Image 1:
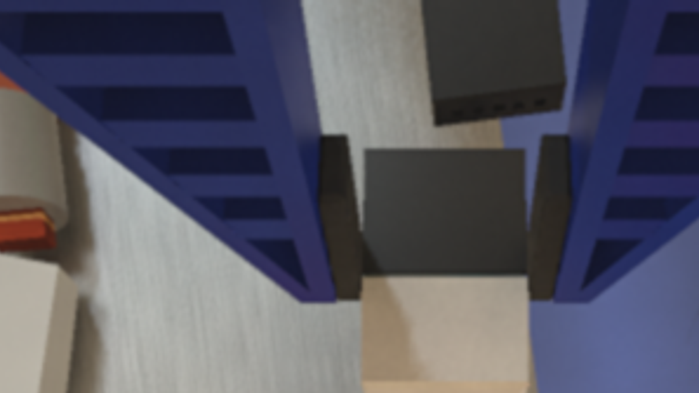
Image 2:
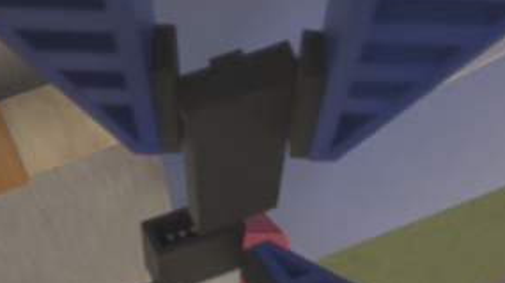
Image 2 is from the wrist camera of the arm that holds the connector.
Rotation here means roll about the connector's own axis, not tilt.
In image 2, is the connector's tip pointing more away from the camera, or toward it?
away
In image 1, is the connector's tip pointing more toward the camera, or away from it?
toward
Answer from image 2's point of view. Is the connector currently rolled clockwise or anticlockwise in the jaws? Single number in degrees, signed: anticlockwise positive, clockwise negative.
24
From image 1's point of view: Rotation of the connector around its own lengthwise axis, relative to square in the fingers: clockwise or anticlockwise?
clockwise
